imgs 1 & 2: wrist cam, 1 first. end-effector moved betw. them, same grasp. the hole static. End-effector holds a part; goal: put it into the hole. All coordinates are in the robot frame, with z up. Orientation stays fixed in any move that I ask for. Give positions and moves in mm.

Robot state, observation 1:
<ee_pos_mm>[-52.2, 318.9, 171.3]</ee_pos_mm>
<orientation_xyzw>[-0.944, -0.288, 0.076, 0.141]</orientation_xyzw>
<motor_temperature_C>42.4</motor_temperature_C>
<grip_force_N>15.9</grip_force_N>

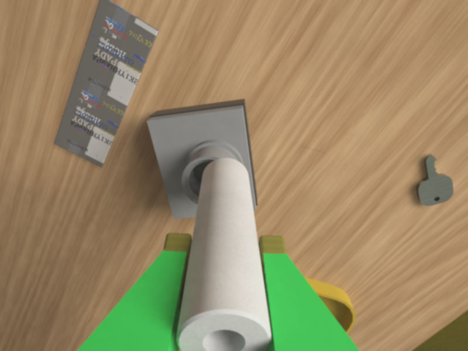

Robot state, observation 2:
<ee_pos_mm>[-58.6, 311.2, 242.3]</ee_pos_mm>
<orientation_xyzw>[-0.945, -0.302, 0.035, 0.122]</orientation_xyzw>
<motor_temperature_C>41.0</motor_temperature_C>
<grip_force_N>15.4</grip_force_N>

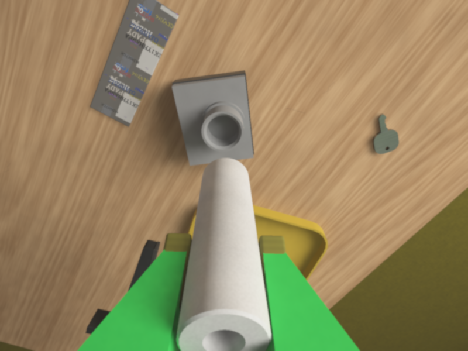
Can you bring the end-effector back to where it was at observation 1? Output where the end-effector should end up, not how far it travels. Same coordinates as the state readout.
[-52.2, 318.9, 171.3]
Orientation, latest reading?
[-0.945, -0.302, 0.035, 0.122]
